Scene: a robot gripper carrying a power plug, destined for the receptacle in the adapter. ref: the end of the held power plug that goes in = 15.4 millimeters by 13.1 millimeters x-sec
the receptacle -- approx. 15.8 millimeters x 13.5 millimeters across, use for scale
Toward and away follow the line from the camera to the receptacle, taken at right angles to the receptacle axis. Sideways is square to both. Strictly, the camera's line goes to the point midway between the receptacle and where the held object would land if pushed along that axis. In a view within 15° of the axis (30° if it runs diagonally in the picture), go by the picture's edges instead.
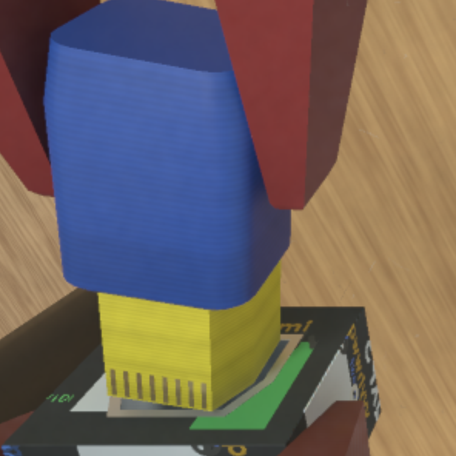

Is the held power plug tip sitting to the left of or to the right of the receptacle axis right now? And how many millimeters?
left, 0.9 mm
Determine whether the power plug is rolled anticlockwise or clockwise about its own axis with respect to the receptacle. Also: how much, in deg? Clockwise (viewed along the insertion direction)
0°
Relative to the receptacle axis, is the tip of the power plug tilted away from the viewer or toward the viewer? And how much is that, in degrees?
away, 9°
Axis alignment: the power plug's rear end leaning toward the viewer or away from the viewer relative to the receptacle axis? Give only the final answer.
toward
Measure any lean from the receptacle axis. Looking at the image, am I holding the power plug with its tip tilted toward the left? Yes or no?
Yes
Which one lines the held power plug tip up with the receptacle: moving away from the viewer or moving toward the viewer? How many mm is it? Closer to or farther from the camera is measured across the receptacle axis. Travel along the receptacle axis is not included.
away, 1.3 mm
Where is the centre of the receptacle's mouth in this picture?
(199, 373)
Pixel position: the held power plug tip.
(188, 366)
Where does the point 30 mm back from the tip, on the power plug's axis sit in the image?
(177, 126)
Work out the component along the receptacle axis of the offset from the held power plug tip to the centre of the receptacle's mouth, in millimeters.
2.1 mm
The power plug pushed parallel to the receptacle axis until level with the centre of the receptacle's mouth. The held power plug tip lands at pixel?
(192, 381)
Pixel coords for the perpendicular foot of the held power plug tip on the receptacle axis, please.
(195, 358)
